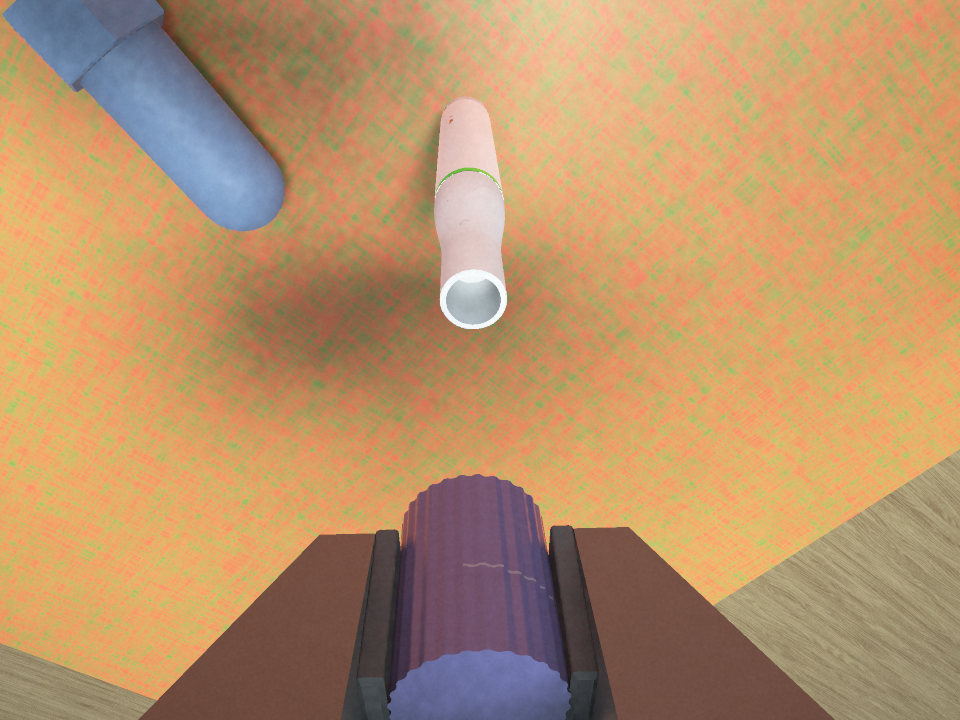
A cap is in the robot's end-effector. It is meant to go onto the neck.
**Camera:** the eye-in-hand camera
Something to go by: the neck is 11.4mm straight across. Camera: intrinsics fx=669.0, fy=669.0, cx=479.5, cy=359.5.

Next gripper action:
Shift the cap 1 mm to the right and 8 mm toward the viewer. Then push it straight on.
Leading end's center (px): (472, 527)
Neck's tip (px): (473, 300)
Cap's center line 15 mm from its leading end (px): (477, 636)
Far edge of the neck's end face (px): (474, 329)
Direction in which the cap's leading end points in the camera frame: [-0.04, -0.52, 0.85]
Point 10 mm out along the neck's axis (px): (474, 331)
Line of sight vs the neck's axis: 28°
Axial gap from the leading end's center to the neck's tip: 44 mm
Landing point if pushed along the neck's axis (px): (467, 339)
